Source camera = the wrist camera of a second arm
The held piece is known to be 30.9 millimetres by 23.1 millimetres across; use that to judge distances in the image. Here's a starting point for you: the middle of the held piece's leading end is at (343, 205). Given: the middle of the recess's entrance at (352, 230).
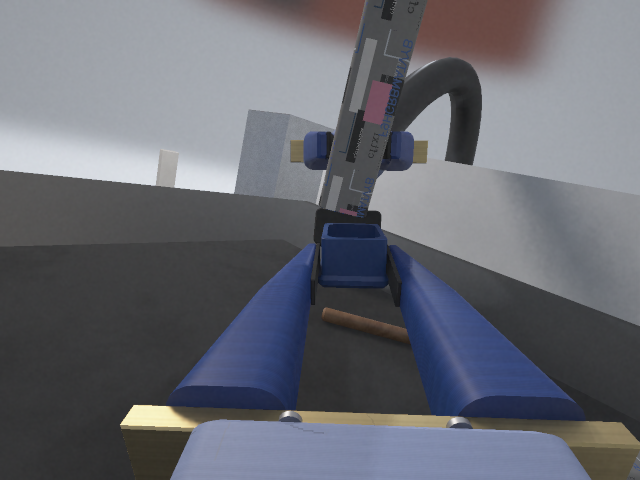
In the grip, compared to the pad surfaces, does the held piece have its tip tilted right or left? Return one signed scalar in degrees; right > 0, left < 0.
-13
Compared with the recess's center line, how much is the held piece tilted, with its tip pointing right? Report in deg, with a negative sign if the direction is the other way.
-13
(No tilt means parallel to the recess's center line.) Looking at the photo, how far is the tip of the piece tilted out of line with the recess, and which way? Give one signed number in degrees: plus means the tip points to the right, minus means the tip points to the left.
-13°
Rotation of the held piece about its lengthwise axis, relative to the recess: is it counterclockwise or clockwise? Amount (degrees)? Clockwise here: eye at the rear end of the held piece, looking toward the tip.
clockwise, 3 degrees
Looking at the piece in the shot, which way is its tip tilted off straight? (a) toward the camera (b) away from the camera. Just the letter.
b
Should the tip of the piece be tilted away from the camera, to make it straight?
No
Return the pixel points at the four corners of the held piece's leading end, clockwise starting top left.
(324, 192), (365, 203), (365, 219), (317, 207)
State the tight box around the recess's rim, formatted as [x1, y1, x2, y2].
[326, 223, 382, 238]
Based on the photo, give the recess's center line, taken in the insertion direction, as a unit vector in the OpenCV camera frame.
[-0.01, 0.98, 0.21]
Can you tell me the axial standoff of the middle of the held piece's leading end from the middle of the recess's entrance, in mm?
13.0 mm
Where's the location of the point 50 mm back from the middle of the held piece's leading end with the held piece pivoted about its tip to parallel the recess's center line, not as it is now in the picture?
(345, 99)
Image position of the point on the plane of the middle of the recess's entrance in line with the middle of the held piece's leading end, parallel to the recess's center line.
(342, 230)
